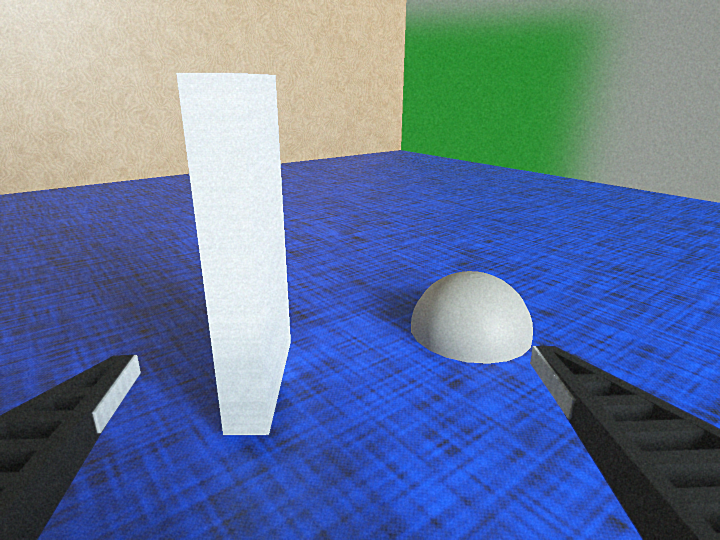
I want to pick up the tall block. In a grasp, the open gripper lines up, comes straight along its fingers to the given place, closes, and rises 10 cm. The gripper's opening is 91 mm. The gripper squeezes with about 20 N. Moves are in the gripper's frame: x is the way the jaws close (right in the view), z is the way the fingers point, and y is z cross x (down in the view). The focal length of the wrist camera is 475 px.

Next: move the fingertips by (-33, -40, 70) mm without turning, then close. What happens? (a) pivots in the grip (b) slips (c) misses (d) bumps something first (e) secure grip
e

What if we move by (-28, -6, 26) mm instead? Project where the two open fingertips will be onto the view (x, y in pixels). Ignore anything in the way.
(65, 294) and (400, 288)

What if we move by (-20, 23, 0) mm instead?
(72, 445) and (441, 434)
